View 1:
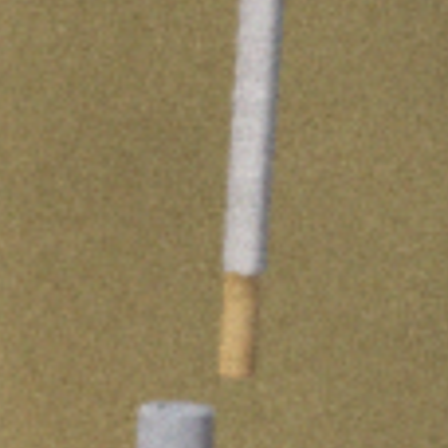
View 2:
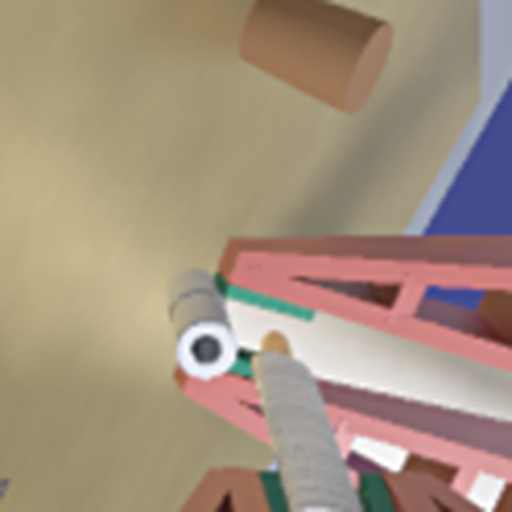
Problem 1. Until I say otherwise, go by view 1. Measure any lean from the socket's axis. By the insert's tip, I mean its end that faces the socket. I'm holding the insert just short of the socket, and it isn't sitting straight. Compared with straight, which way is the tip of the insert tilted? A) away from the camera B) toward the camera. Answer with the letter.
B

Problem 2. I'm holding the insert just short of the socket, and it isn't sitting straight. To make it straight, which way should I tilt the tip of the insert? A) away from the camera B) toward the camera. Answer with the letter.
A

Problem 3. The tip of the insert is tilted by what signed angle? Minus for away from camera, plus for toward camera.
+2°

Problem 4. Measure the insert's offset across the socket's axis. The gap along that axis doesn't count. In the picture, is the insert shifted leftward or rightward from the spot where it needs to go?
It's shifted rightward.

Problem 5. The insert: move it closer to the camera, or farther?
Farther

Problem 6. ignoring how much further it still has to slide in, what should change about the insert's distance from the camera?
make it farther
